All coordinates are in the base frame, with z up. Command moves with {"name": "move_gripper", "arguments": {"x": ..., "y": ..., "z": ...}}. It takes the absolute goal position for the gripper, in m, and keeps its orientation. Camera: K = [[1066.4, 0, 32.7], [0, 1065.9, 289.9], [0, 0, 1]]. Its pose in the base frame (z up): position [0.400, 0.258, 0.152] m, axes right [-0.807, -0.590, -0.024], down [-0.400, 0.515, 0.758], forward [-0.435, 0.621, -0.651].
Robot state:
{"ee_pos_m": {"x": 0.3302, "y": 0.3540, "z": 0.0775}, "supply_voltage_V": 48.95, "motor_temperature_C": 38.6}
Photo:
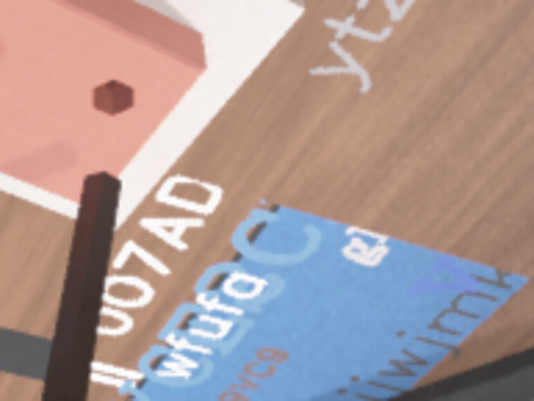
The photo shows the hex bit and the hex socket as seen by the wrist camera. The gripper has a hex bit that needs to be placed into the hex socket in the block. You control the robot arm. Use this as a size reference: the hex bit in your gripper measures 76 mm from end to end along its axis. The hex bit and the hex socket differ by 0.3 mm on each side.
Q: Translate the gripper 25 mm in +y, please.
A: {"name": "move_gripper", "arguments": {"x": 0.3302, "y": 0.3790, "z": 0.0775}}

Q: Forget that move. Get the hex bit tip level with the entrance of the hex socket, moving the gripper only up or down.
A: {"name": "move_gripper", "arguments": {"x": 0.3302, "y": 0.3540, "z": 0.0666}}

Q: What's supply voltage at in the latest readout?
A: 48.95 V
